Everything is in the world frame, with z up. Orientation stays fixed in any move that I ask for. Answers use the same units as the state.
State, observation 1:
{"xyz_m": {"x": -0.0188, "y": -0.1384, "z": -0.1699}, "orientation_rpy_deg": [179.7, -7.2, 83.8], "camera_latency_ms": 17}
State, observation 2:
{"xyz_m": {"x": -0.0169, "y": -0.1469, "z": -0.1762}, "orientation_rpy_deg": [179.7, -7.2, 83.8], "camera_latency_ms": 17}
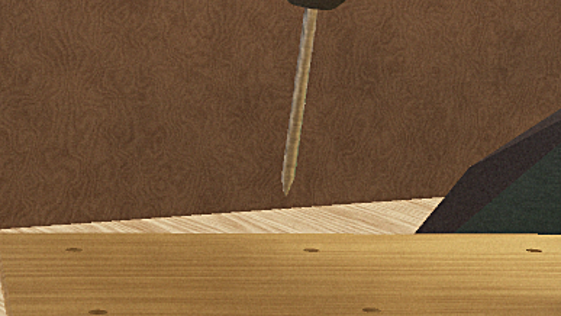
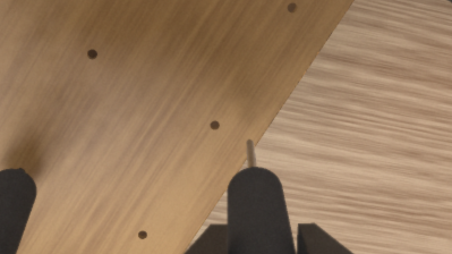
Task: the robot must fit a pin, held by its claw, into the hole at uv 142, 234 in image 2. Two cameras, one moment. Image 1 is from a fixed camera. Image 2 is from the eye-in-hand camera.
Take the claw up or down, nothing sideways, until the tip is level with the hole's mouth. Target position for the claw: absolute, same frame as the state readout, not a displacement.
{"x": -0.0169, "y": -0.1469, "z": -0.1825}
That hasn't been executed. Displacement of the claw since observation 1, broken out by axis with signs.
{"x": 0.0019, "y": -0.0085, "z": -0.0063}
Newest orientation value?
[179.7, -7.2, 83.8]
